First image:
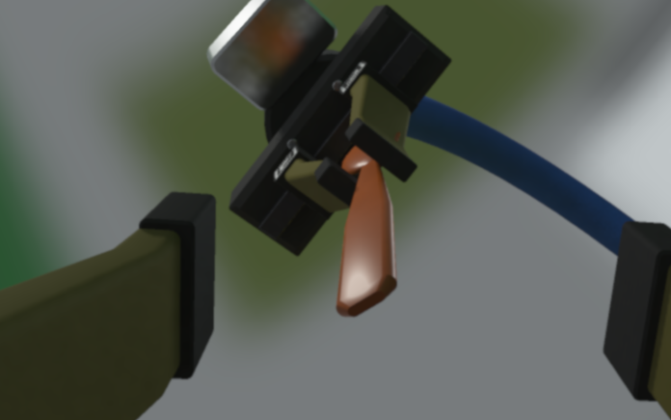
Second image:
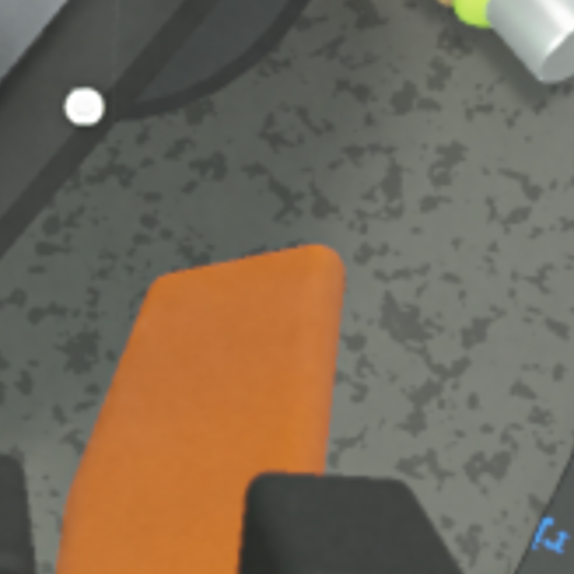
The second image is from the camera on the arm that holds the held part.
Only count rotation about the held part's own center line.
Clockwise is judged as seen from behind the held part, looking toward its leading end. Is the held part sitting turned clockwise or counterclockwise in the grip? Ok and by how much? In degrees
counterclockwise, 18.3 degrees
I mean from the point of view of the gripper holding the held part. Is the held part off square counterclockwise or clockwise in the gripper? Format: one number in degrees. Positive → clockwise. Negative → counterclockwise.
-18.3
